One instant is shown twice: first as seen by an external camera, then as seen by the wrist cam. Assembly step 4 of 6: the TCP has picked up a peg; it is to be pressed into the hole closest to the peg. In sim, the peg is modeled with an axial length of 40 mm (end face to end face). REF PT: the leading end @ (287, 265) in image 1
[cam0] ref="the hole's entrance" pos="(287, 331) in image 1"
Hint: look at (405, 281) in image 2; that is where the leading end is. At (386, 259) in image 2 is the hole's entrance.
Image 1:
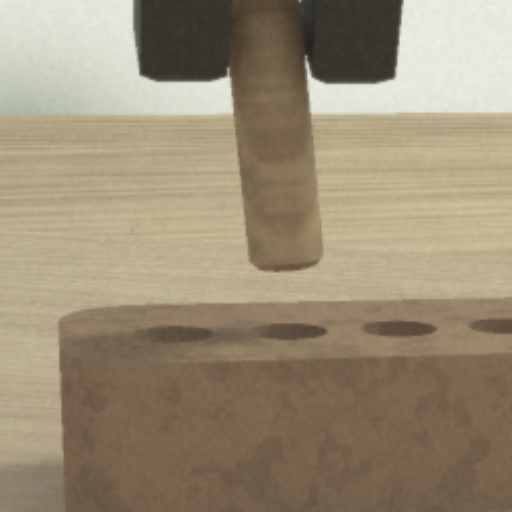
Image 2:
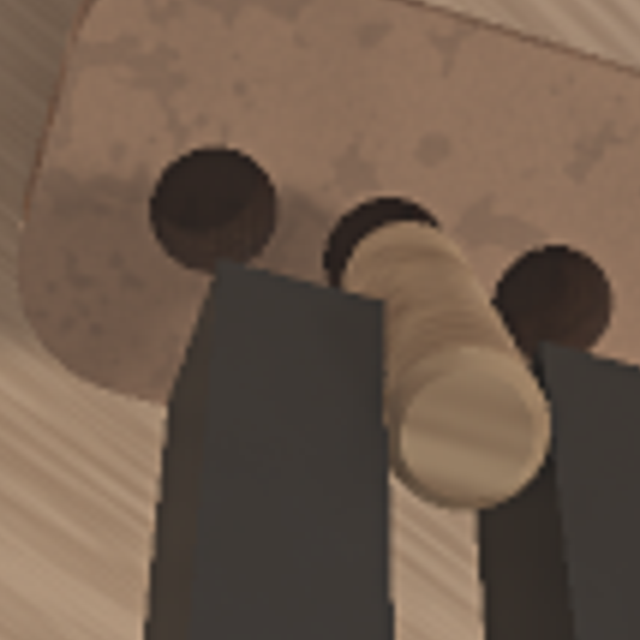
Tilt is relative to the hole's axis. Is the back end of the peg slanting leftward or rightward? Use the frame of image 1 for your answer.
It slants leftward.
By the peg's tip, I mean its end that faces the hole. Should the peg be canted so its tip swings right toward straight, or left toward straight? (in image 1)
Left
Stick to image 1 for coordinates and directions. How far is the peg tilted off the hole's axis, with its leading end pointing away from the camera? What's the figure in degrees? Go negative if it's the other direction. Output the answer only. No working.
0.9
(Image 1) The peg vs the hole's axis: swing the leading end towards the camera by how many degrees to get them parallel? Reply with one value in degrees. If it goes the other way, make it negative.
0.9
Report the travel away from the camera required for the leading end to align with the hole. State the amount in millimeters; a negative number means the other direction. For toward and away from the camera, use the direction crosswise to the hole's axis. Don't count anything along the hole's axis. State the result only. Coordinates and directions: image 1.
-0.2
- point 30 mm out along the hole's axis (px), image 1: (285, 88)
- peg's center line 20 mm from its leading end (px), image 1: (271, 103)
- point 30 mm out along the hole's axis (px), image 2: (462, 362)
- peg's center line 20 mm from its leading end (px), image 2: (432, 346)
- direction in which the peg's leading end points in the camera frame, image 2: [-0.05, -0.24, 0.97]
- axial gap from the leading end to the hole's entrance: 8.2 mm
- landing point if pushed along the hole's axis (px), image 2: (388, 257)
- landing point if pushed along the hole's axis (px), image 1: (288, 331)
